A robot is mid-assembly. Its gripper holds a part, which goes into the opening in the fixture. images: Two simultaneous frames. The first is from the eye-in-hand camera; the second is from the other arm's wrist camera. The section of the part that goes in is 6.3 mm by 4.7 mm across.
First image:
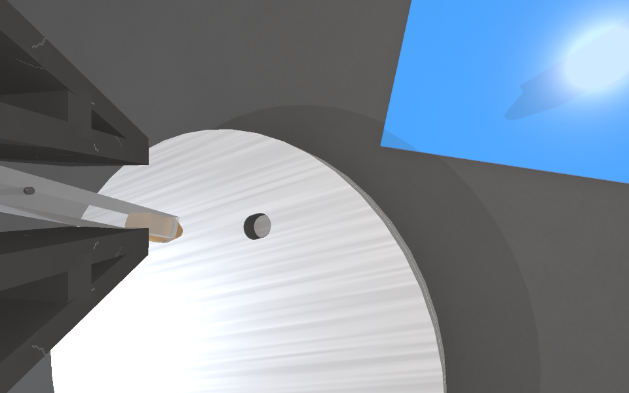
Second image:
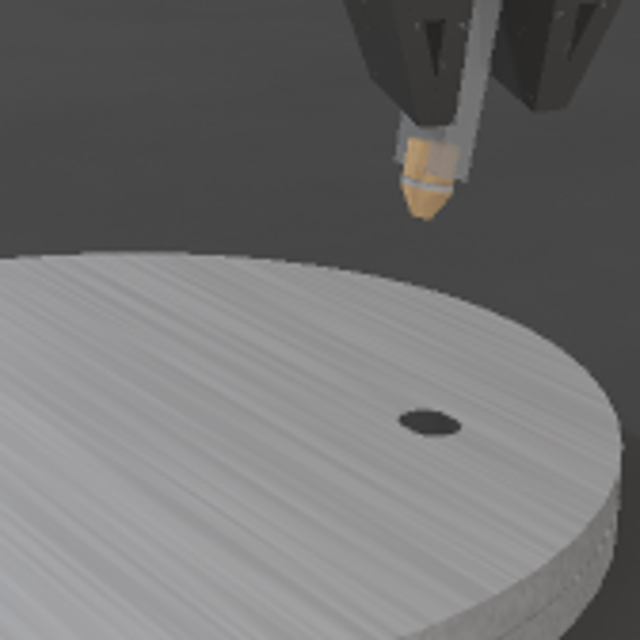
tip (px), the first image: (177, 231)
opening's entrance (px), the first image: (256, 226)
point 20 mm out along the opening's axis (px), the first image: (197, 228)
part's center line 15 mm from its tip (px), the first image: (92, 212)
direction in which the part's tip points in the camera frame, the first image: [0.45, 0.27, 0.85]
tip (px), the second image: (421, 216)
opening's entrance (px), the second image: (429, 423)
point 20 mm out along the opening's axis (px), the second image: (435, 244)
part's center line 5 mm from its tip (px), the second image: (429, 169)
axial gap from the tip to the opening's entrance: 0.022 m
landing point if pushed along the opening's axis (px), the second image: (416, 416)
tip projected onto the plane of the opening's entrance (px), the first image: (248, 228)
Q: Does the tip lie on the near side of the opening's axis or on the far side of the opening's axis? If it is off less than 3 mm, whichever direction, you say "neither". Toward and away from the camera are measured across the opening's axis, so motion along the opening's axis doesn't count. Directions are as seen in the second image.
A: neither
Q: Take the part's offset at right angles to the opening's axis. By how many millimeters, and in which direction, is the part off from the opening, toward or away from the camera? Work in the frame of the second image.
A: 2 mm away from the camera
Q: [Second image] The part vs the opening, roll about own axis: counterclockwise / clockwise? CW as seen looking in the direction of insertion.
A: clockwise
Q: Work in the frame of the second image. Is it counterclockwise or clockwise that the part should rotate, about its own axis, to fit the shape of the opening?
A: counterclockwise
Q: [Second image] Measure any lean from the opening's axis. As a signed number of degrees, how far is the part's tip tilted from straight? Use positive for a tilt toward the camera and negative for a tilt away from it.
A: +10°
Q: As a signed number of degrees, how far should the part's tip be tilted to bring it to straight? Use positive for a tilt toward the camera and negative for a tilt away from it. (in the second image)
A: -10°
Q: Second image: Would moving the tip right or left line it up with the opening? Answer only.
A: right
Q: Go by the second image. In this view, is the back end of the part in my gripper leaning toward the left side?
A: No
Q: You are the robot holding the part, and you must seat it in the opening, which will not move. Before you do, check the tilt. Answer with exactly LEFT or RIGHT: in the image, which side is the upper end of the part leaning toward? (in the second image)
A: RIGHT
